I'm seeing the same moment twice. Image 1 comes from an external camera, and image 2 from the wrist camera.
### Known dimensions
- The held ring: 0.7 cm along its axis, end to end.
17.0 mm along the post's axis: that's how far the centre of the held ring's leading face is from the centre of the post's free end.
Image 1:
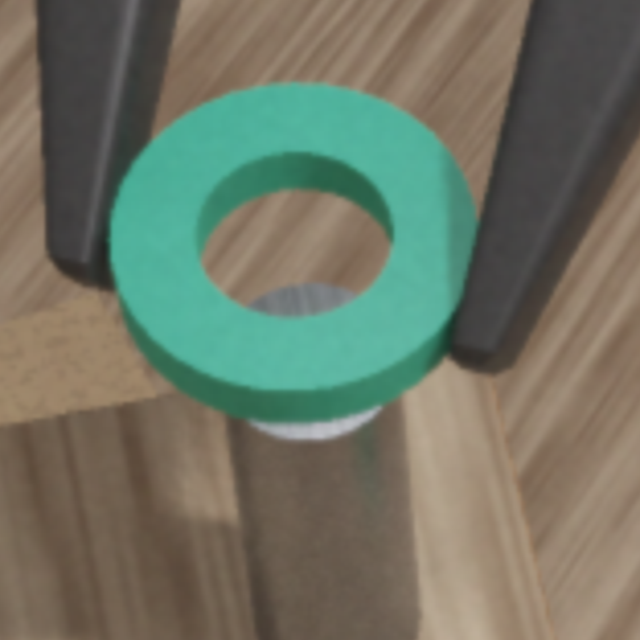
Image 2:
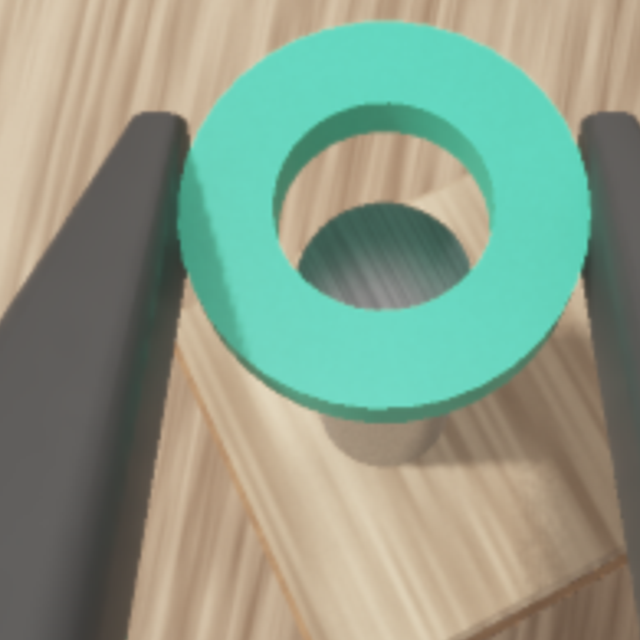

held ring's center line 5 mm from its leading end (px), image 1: (295,243)
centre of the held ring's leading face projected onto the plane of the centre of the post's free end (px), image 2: (384,284)
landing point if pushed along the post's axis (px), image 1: (308,362)

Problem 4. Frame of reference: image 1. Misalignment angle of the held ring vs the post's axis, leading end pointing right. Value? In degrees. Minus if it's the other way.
-1
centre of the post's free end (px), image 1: (308,360)
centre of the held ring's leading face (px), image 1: (297,271)
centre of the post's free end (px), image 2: (384,286)
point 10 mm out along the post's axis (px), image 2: (384,255)

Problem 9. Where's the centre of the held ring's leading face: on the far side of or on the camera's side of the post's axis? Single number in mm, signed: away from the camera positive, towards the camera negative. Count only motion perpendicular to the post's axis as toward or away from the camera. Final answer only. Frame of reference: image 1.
0
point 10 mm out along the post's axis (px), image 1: (302,308)
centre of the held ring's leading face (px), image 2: (384,229)
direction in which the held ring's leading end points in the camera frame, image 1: [-0.05, 0.47, 0.88]
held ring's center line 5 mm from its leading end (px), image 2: (383,210)
